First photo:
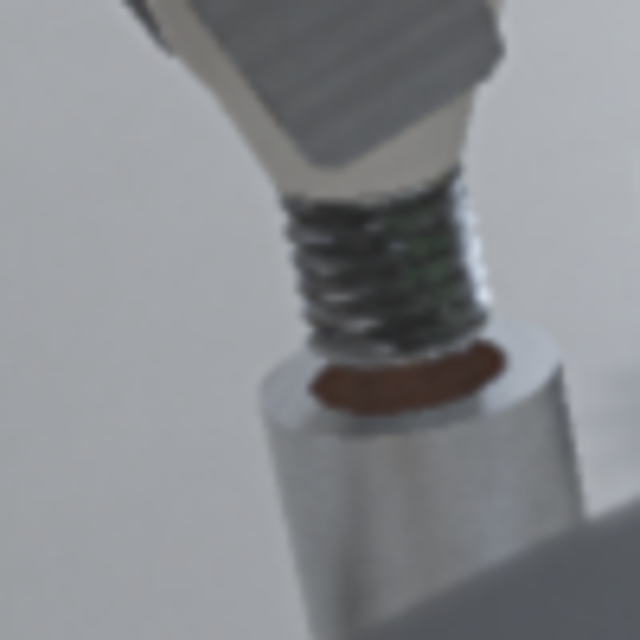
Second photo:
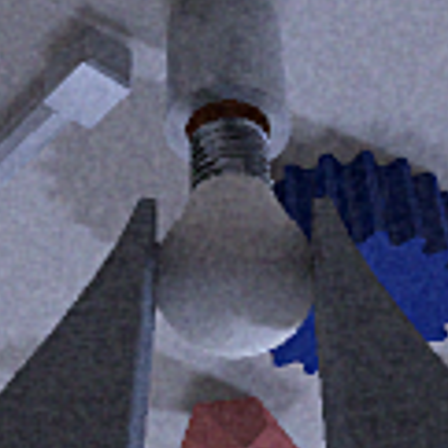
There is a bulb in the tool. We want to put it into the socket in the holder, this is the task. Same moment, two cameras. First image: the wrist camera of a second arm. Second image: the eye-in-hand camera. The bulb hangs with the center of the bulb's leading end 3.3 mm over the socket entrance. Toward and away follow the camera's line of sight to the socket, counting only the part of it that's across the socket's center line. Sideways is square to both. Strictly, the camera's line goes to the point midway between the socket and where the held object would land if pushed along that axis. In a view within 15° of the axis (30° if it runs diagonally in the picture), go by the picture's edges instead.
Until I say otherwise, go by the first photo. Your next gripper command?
It's lined up and straight, so slide it straight in.
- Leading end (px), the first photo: [400, 333]
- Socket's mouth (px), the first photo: [409, 373]
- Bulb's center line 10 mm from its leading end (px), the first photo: [376, 211]
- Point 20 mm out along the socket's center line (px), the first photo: [361, 128]
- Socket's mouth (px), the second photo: [227, 130]
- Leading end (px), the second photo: [229, 143]
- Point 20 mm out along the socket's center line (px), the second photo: [231, 214]
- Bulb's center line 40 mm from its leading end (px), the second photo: [237, 330]
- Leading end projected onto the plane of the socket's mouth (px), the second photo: [228, 130]
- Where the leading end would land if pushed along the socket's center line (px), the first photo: [408, 372]
